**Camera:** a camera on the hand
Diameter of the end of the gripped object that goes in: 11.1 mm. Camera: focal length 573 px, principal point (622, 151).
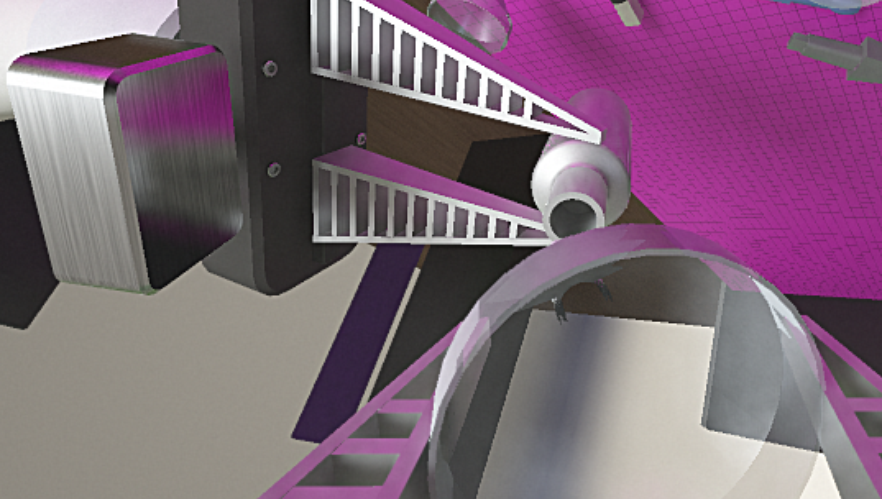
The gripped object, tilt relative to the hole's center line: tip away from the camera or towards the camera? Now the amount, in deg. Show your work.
Tip at (562, 255)
50 mm back along its center line: (610, 366)
If it were straight, that would be at (525, 407)
The difference has a component of 48.2 px towards the camera
At about 5.36 px/mm, that's 48.2 / 5.36 = 9.0 mm
Its rear end leans asin(9.0 / 50) = 10° that way, so its tip points away from the camera
Answer: Away, 10°
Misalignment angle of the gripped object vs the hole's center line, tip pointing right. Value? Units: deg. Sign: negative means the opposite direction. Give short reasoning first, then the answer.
Tip at (562, 255)
50 mm back along its center line: (610, 366)
If it were straight, that would be at (525, 407)
The difference has a component of 72.5 px right
At about 6.43 px/mm, that's 72.5 / 6.43 = 11.3 mm
Its rear end leans asin(11.3 / 50) = 13° that way, so its tip points left
Answer: -13
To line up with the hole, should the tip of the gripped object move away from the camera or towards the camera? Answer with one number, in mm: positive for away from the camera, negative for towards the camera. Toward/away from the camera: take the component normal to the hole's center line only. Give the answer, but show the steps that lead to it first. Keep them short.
Tip at (562, 255), hole at (573, 221)
Gap along the axis ≈ 15.9 mm
Pushed straight in, it lands at (569, 227)
Its miss has a component of 7.0 px away from the camera
Scale that way ≈ 3.45 px/mm
Offset = 7.0 / 3.45 = 2.0 mm
Answer: -2.0
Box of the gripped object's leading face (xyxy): [544, 237, 580, 273]
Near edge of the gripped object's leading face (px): (566, 238)
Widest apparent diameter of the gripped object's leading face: 38 px
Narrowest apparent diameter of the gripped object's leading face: 34 px
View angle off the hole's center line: 25°
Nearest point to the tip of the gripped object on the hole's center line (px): (567, 248)
